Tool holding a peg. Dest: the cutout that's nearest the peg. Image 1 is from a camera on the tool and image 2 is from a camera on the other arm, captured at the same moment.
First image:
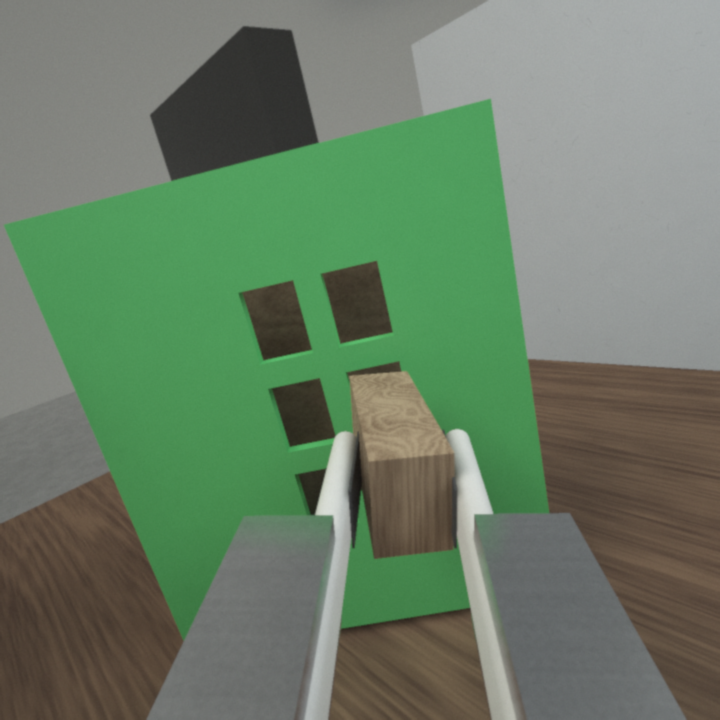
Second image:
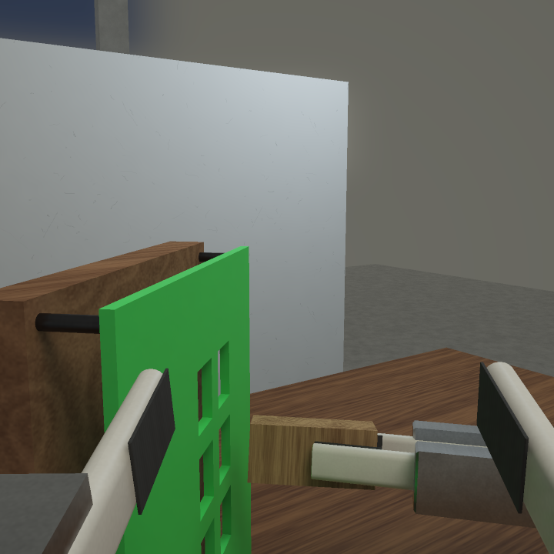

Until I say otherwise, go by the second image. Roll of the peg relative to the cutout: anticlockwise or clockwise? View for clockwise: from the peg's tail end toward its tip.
Clockwise
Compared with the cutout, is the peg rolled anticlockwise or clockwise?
Clockwise
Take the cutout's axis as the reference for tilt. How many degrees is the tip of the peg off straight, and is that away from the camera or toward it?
8°, toward the camera
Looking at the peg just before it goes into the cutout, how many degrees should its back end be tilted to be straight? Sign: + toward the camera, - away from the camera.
+8°
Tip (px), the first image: [379, 409]
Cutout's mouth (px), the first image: [380, 400]
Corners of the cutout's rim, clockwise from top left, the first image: [345, 372], [399, 360], [414, 427], [362, 437]
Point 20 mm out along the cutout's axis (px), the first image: [380, 424]
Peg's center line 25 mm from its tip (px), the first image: [392, 445]
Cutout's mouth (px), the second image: [224, 448]
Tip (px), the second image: [250, 447]
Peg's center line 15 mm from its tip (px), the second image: [284, 449]
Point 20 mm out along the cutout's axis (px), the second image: [268, 452]
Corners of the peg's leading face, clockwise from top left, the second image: [253, 414], [250, 469], [247, 482], [250, 423]
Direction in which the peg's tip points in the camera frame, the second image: [-1.00, -0.05, 0.03]
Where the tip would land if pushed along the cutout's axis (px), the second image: [224, 445]
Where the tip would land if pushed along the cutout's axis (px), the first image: [379, 396]
